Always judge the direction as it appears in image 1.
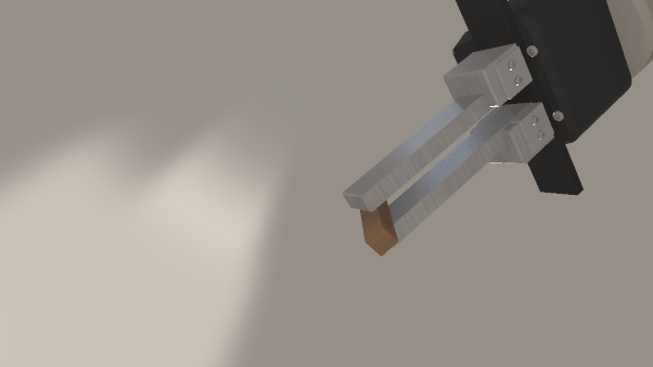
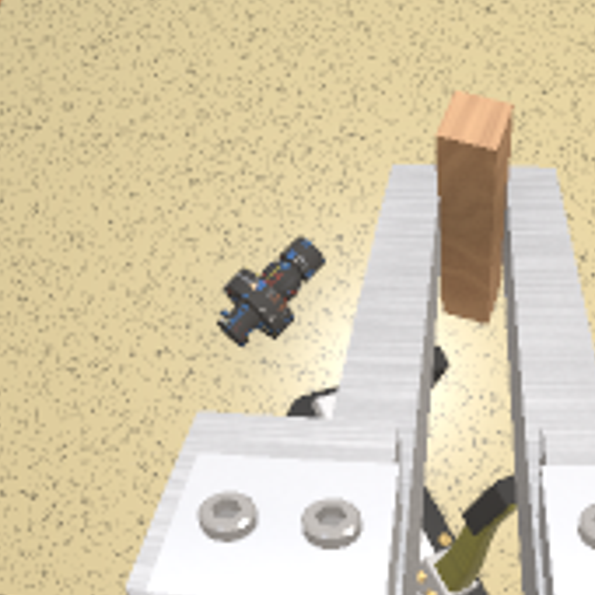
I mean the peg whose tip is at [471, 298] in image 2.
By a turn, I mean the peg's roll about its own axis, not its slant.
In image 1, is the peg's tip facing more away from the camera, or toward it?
toward
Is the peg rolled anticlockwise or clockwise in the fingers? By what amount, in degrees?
anticlockwise, 16°
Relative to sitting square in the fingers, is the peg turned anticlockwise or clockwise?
anticlockwise
